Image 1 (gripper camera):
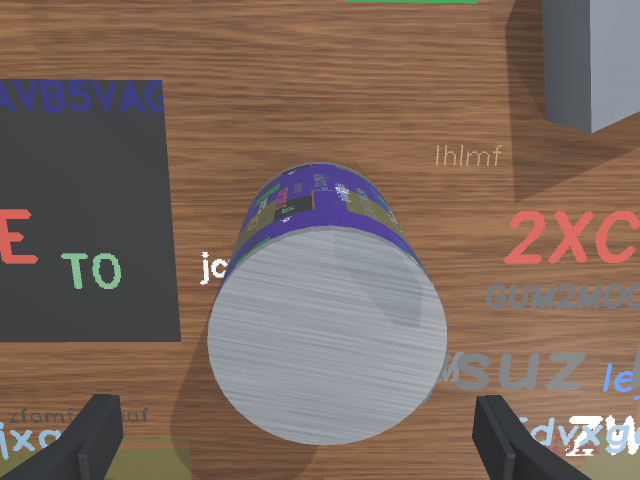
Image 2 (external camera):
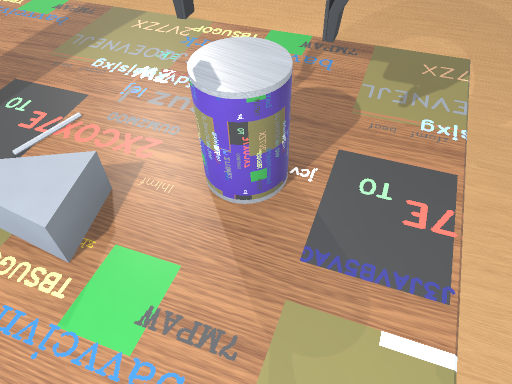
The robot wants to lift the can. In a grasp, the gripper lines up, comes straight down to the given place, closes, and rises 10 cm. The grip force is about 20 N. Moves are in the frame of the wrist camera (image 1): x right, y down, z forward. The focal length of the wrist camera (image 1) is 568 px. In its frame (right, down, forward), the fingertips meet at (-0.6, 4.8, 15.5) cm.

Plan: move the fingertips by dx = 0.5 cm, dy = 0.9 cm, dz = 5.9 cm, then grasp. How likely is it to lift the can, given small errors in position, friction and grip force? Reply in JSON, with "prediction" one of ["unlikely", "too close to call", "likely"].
{"prediction": "unlikely"}

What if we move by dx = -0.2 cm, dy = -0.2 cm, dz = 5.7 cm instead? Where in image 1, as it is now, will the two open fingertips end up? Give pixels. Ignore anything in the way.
(171, 362) and (428, 363)

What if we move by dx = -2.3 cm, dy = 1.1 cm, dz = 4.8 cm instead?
(102, 403) and (372, 404)

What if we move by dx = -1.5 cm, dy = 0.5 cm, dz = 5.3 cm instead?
(132, 384) and (395, 385)

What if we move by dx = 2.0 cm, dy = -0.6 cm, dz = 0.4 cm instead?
(199, 387) and (540, 388)

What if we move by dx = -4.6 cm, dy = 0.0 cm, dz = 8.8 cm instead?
(85, 351) and (311, 353)

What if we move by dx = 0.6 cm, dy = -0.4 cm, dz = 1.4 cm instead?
(159, 388) and (481, 389)
